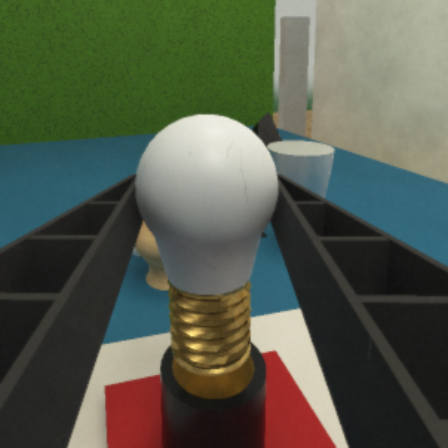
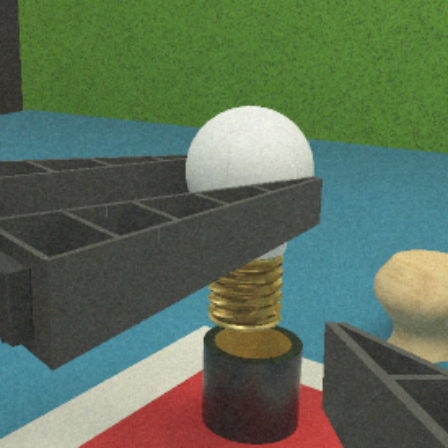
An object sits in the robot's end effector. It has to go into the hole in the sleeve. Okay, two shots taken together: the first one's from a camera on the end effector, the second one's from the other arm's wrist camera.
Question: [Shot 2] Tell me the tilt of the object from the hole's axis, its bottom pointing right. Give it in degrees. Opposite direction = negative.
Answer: 0
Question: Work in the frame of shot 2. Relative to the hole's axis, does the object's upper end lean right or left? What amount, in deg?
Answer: 0°
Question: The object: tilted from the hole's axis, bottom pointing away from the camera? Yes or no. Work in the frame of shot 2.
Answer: no
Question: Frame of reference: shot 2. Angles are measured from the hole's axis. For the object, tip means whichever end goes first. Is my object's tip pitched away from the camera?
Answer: No.
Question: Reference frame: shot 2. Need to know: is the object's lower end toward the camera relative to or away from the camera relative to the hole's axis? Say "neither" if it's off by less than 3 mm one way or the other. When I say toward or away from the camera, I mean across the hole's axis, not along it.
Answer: neither
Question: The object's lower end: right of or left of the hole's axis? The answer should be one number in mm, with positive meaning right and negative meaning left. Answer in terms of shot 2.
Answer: -3.2
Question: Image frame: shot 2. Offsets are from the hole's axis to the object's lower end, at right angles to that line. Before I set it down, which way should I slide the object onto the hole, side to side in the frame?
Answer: Right
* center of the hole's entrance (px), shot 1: (213, 364)
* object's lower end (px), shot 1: (211, 347)
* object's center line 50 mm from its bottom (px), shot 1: (206, 195)
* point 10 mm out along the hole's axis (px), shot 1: (213, 337)
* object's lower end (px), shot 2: (244, 318)
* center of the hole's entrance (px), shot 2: (252, 341)
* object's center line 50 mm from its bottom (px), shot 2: (248, 179)
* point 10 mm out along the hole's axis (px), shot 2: (253, 315)
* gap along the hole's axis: 9.4 mm
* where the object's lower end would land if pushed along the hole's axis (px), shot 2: (243, 343)
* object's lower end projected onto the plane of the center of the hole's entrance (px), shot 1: (211, 373)
